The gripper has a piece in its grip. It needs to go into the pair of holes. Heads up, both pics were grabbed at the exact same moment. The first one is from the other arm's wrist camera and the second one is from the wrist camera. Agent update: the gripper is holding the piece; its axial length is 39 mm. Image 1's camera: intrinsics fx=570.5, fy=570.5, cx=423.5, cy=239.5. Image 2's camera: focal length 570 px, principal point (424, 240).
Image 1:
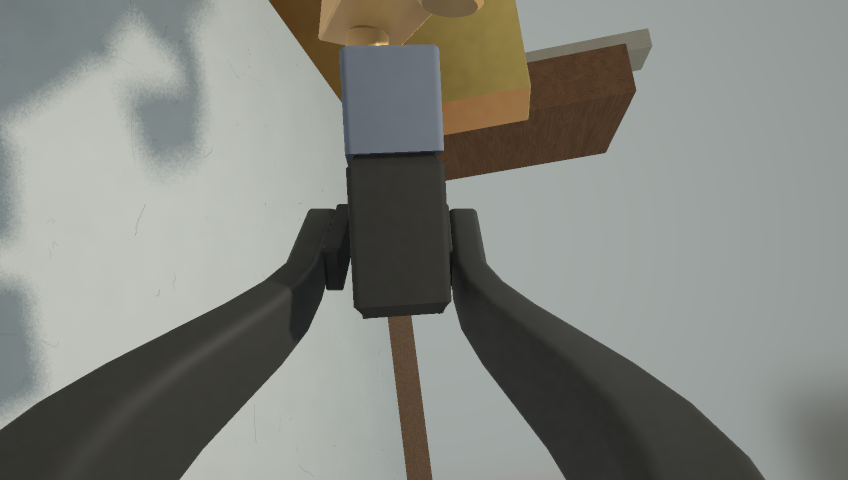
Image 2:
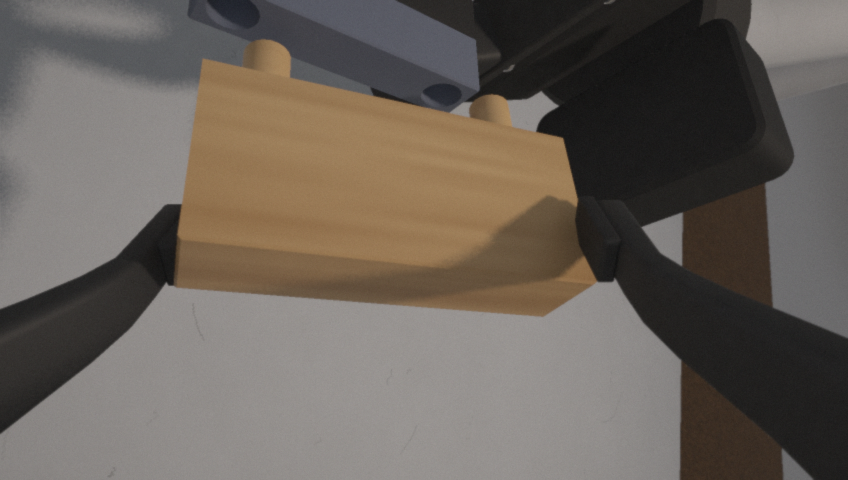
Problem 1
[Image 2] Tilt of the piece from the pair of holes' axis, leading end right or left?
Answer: left

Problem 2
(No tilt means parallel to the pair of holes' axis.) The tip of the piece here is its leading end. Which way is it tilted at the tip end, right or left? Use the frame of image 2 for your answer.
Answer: left

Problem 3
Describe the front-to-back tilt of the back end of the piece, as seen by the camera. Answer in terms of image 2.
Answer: Leaning toward the camera

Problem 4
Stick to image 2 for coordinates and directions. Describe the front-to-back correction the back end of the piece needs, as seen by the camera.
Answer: Leaning away from the camera

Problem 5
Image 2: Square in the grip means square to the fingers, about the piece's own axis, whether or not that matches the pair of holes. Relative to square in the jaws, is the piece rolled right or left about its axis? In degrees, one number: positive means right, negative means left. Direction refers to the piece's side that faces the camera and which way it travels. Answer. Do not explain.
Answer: 23

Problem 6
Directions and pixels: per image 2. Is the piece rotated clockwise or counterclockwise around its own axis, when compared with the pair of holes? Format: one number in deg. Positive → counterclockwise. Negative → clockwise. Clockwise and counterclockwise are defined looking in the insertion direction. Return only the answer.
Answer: 13

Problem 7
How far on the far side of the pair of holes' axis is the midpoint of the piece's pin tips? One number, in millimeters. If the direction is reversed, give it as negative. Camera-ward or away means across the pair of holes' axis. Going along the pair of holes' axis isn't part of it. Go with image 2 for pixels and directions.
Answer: 1.4

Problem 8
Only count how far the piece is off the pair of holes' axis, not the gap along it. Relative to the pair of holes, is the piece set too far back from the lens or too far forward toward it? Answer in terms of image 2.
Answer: Too far back from the lens, 1.4 mm.
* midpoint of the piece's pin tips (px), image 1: (396, 59)
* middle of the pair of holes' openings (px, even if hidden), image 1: (381, 94)
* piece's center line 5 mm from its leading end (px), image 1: (399, 24)
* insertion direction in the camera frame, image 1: [0.05, 1.00, 0.05]
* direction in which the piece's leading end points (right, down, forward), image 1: [-0.09, 1.00, -0.02]
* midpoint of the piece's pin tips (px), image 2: (386, 82)
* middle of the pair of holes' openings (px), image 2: (349, 58)
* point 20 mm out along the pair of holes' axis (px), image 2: (347, 161)
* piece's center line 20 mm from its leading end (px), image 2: (391, 177)
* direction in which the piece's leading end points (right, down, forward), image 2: [-0.08, -0.88, 0.47]
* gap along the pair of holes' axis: 3.6 mm
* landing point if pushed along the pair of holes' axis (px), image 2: (385, 64)
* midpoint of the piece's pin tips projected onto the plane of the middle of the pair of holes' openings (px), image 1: (397, 84)

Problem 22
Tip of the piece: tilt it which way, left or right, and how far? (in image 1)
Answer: 8° to the right

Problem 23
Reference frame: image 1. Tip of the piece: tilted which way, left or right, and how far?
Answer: 8° to the left
